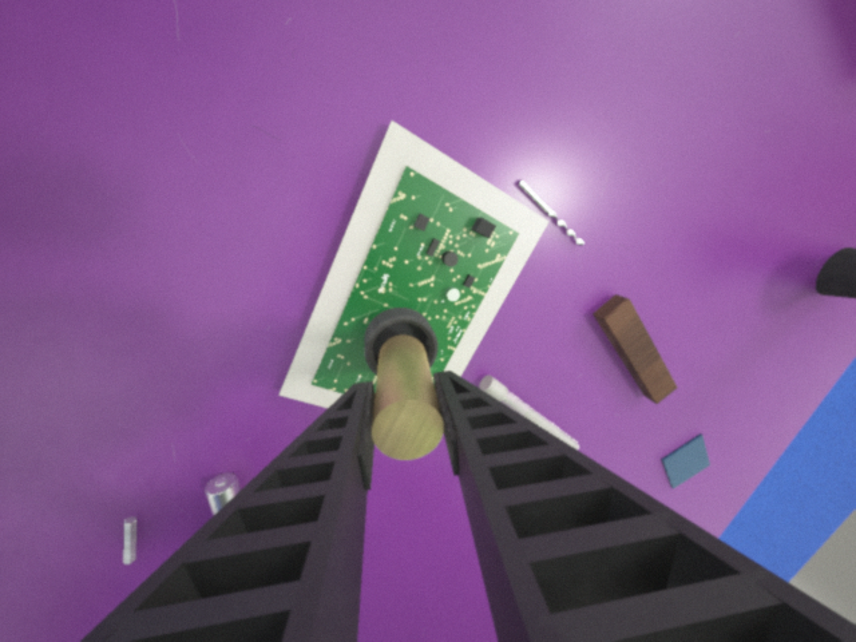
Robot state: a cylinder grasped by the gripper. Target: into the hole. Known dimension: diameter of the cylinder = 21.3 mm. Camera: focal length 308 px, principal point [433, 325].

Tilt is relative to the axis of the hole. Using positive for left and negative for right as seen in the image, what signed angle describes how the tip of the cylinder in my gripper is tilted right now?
-5°
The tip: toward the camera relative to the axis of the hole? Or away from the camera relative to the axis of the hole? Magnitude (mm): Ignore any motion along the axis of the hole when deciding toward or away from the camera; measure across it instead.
Away, 2 mm
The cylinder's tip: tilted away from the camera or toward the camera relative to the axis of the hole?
Away
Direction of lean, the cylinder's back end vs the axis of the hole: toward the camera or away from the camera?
Toward
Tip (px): [402, 356]
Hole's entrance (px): [402, 351]
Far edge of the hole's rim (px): [409, 374]
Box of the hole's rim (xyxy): [372, 323, 430, 376]
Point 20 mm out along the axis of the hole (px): [408, 372]
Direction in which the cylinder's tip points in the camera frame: [-0.12, -0.32, 0.94]
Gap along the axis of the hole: 1 mm
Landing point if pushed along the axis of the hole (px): [402, 355]
